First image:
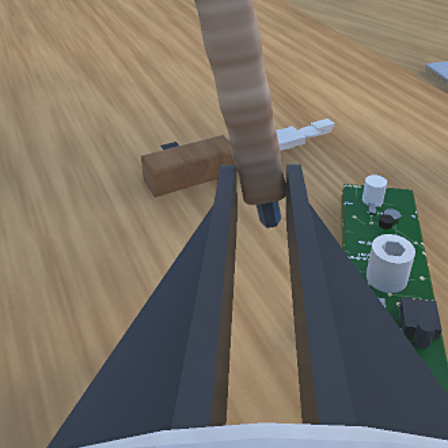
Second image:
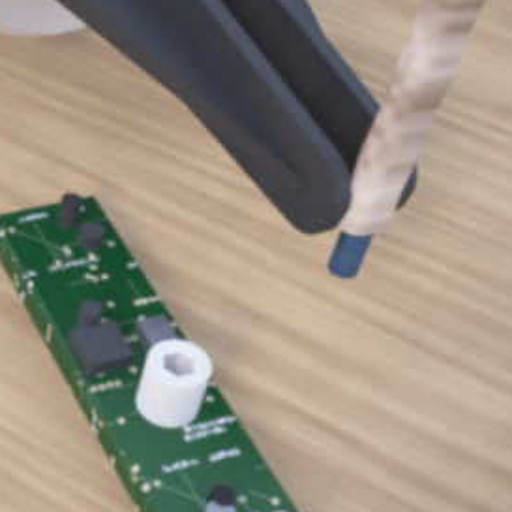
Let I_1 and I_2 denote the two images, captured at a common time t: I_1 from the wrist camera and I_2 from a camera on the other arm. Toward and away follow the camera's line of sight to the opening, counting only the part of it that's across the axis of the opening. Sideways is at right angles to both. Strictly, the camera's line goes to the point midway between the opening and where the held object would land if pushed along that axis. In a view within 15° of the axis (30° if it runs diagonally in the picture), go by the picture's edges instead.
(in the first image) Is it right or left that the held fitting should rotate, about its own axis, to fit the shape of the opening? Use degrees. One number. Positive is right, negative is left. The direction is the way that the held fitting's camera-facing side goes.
-11.5
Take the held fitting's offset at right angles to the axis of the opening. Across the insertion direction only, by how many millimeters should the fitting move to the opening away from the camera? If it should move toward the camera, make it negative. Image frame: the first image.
+7.6 mm
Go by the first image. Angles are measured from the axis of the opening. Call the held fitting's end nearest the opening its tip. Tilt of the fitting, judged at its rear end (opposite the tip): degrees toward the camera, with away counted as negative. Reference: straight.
10.9°
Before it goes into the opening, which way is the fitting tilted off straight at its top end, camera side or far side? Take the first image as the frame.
Camera side
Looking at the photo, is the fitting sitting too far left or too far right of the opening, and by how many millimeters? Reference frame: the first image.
Too far left, 32.1 mm
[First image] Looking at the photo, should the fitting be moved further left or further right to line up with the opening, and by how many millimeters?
Further right, 32.1 mm
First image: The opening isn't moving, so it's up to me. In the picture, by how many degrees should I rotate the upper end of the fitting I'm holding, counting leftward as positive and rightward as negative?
-8.9°
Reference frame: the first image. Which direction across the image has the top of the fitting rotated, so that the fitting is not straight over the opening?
Left
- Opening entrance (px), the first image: (393, 248)
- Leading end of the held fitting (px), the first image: (270, 220)
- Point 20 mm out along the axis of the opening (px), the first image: (408, 186)
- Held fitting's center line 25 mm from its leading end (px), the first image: (254, 145)
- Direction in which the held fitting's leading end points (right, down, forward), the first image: [0.14, 0.72, 0.68]
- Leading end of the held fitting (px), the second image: (340, 272)
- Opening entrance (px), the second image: (179, 363)
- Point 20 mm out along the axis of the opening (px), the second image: (204, 281)
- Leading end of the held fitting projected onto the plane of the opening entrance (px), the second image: (326, 307)
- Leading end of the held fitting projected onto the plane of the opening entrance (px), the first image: (269, 247)
